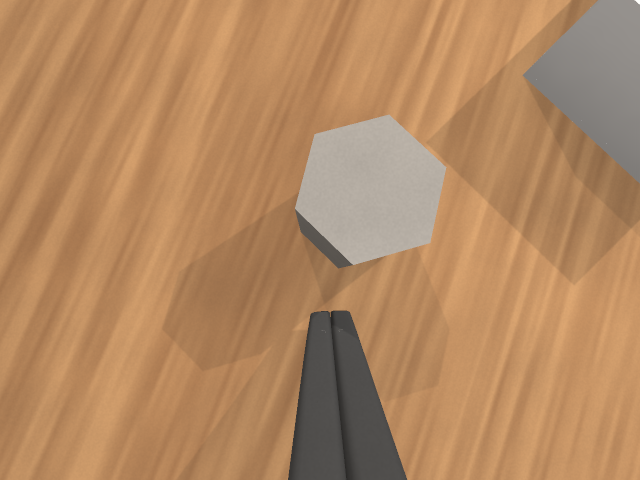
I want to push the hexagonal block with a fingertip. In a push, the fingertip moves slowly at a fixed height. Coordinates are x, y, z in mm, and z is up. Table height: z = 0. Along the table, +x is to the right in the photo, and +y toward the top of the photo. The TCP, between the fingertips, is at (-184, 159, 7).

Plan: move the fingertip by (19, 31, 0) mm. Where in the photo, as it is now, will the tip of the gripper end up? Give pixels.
(383, 228)

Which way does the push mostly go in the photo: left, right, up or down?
up

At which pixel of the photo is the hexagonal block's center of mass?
(358, 206)

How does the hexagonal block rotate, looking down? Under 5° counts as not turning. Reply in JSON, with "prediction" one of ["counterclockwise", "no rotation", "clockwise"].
{"prediction": "counterclockwise"}

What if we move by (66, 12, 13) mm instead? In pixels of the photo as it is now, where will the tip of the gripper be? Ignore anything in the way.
(541, 283)

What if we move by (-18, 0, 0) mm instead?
(279, 317)

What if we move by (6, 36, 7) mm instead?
(347, 211)
